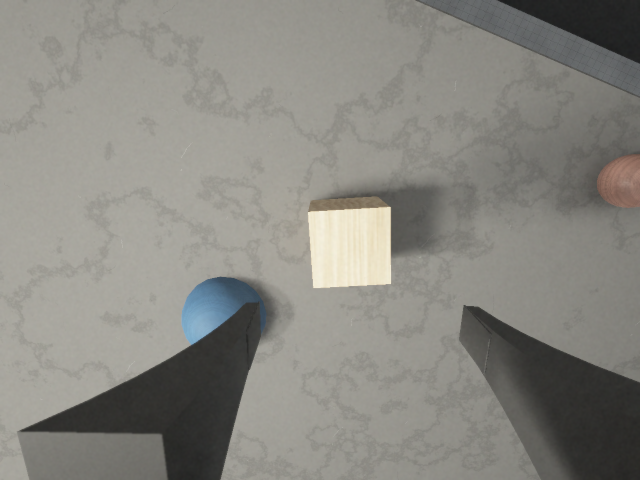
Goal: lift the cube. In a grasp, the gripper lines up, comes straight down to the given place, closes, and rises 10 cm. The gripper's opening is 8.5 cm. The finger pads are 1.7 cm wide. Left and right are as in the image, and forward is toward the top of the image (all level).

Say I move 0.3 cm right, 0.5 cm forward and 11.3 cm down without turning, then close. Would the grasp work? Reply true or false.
true

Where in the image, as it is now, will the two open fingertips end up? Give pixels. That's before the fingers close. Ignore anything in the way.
(291, 240) and (405, 242)

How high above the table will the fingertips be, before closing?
3.5 cm
